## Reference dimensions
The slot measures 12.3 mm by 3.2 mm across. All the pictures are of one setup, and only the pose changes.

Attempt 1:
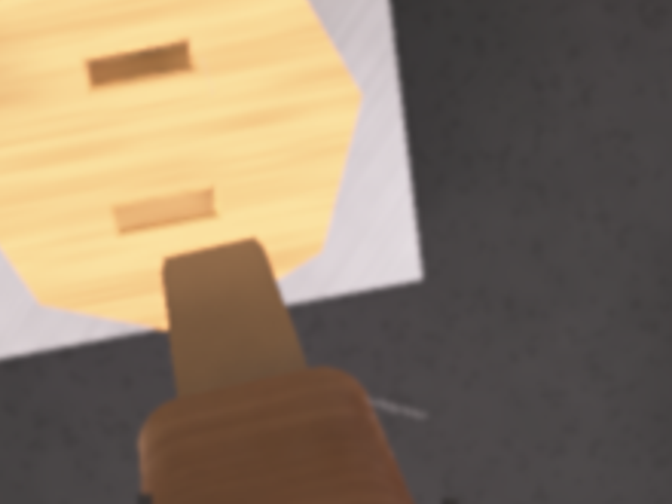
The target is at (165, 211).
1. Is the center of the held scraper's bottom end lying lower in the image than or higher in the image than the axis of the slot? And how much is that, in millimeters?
0.8 mm higher
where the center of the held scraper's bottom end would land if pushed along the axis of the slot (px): (199, 204)
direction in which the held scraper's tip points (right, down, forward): [-0.03, -0.42, 0.91]

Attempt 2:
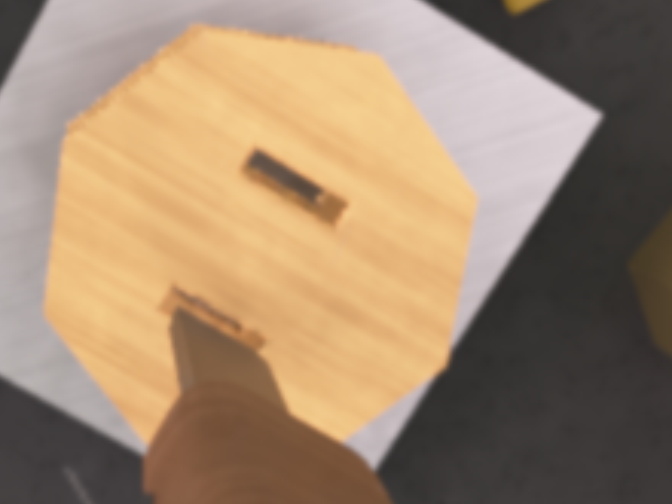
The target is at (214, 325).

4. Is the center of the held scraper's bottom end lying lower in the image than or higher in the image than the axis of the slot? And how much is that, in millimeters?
0.1 mm lower
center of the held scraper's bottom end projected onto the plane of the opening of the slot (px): (212, 326)
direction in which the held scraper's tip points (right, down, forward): [-0.02, -0.32, 0.95]

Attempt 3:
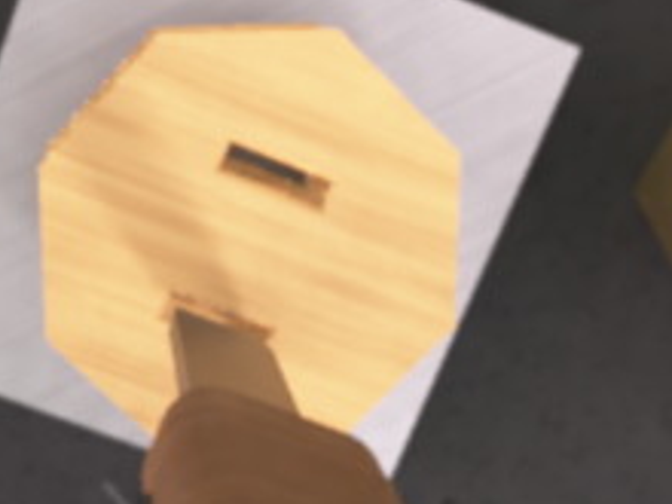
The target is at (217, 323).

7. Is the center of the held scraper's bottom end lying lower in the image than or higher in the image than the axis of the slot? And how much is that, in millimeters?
0.2 mm higher
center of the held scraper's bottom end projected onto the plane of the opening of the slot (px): (215, 322)
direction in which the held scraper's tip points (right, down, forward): [-0.02, -0.33, 0.94]

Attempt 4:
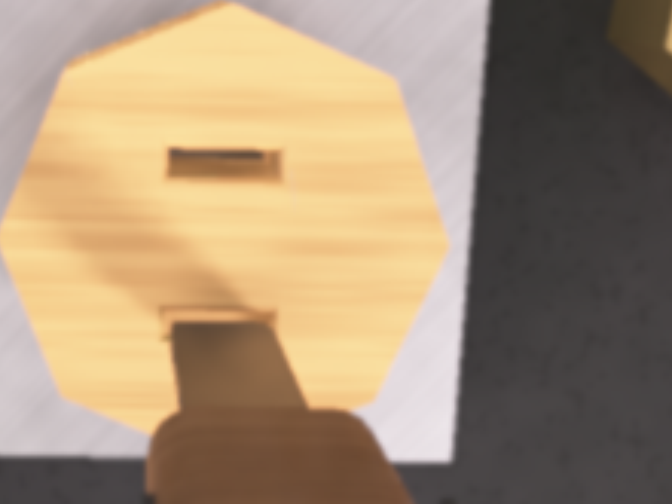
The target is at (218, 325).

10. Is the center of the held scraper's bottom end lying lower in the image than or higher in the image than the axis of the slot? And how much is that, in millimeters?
0.0 mm
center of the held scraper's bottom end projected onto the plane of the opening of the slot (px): (218, 325)
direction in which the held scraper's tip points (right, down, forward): [-0.02, -0.33, 0.94]

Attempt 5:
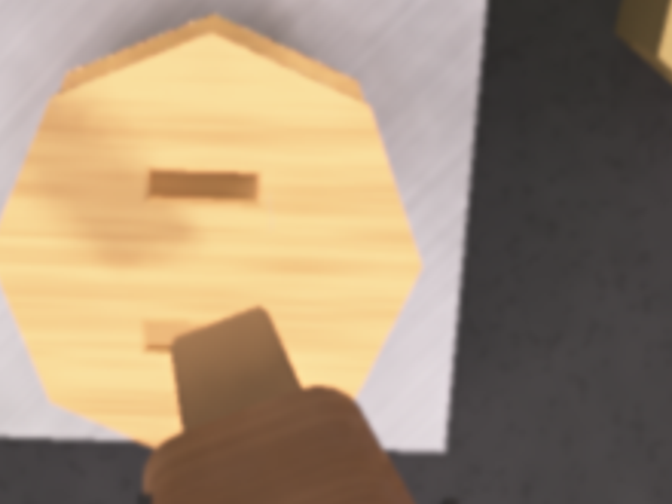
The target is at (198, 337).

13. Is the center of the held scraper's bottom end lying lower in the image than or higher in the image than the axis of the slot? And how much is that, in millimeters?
3.8 mm higher
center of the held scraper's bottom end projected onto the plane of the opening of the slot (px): (219, 306)
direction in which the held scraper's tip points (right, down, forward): [-0.02, -0.33, 0.94]

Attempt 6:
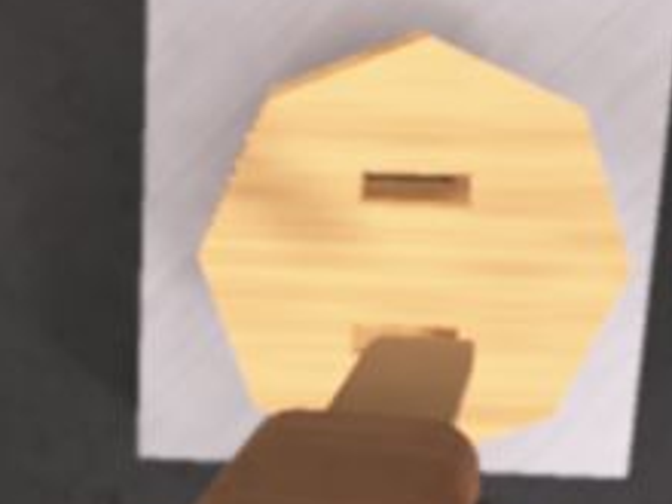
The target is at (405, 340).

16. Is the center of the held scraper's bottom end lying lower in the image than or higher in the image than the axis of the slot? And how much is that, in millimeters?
2.3 mm higher
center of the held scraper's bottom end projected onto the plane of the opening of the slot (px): (419, 320)
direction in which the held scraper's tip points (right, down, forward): [0.24, -0.31, 0.92]

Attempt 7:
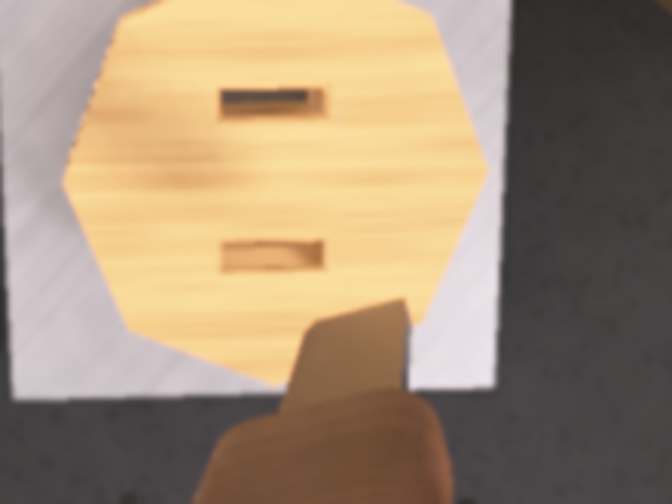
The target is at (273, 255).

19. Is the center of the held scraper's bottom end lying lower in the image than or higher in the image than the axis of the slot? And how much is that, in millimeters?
3.8 mm lower
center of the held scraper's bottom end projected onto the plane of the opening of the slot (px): (341, 286)
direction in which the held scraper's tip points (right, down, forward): [0.15, -0.34, 0.93]
